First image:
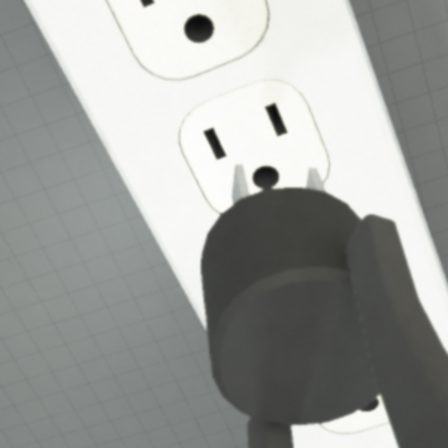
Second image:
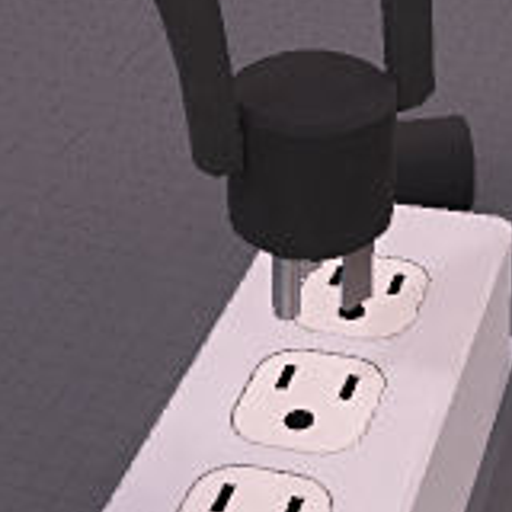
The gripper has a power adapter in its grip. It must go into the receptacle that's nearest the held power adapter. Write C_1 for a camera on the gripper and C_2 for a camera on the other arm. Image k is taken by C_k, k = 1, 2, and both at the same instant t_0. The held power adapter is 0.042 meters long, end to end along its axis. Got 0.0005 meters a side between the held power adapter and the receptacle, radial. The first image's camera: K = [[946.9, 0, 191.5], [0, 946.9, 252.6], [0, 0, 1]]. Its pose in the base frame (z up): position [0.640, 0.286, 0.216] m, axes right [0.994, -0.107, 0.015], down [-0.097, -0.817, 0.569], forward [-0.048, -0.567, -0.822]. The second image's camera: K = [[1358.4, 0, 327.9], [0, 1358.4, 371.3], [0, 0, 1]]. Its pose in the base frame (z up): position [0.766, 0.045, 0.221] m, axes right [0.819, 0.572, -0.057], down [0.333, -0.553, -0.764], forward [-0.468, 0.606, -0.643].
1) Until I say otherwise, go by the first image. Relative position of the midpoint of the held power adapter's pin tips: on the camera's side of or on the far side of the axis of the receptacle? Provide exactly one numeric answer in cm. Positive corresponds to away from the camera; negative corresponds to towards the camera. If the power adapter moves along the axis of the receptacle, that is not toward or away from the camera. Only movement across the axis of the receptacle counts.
-0.16
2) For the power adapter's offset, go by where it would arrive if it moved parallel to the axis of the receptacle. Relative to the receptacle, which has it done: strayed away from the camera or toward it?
toward
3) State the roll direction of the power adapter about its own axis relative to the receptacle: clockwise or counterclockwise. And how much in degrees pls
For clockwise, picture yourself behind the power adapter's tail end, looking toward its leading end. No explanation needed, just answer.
clockwise, 28°
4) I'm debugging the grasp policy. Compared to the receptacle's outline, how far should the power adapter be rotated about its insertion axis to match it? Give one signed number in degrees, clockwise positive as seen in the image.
-28°
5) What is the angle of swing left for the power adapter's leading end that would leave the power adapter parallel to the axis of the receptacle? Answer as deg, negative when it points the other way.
-3
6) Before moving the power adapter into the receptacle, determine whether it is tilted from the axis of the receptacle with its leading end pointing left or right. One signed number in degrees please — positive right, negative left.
-3
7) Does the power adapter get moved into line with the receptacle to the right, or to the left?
left
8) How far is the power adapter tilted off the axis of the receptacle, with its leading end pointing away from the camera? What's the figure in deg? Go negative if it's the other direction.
2
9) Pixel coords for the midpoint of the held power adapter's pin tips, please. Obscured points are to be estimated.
(269,206)
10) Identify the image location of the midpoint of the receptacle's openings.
(255,153)
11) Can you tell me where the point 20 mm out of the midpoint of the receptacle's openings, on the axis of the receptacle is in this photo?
(263,207)
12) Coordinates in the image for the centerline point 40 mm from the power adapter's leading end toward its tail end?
(306,346)
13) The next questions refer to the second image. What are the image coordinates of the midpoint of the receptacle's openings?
(308,399)
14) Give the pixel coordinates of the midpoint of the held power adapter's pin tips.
(310,300)
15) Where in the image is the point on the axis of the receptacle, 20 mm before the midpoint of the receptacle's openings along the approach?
(301,315)
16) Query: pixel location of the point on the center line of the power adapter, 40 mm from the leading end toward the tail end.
(310,97)
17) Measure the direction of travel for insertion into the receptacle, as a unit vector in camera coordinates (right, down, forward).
[0.06, 0.76, 0.64]
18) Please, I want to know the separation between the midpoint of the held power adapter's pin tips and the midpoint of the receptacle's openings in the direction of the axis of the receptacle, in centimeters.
2.26 cm
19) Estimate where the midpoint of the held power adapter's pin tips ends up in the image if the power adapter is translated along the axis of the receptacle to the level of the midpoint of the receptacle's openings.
(318,396)
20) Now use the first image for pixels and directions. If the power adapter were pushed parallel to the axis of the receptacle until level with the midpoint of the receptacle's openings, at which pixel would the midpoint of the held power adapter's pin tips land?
(260,145)
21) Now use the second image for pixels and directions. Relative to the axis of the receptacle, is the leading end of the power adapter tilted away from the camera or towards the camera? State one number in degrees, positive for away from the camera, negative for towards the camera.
0
